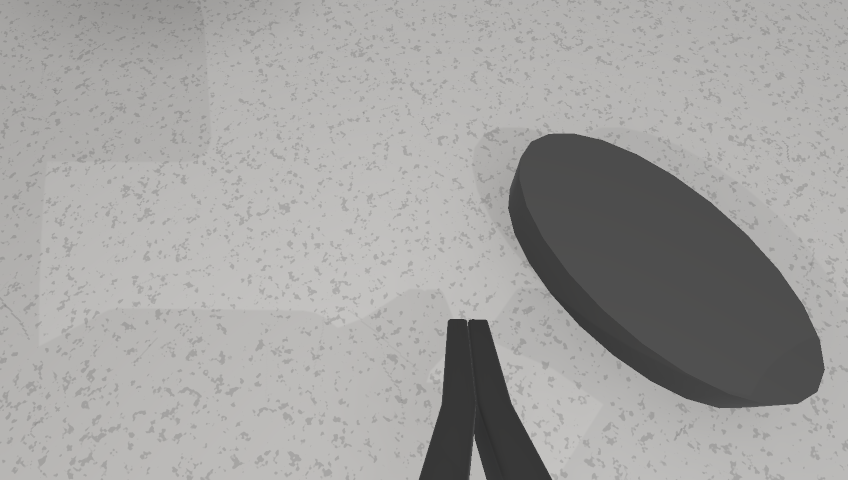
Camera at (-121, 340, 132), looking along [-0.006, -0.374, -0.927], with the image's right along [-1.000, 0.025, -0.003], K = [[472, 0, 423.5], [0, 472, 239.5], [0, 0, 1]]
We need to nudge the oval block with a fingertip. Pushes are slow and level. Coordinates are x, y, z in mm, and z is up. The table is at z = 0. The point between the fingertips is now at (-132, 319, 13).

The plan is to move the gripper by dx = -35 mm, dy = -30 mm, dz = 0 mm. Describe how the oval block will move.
It slides, and turns clockwise by about 25° (seen from above).

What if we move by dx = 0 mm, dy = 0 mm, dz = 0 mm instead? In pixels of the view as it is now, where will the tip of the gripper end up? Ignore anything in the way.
(466, 337)
